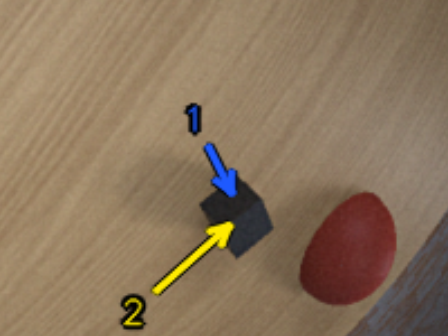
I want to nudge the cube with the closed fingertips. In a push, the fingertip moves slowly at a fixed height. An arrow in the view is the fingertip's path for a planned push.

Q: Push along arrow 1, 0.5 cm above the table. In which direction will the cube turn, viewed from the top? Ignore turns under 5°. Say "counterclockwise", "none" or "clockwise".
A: clockwise
